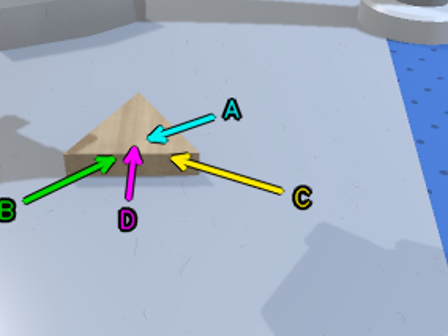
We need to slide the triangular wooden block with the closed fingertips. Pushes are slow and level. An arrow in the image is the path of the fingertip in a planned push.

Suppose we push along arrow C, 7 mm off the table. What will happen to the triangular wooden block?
It slides along with almost no turn.
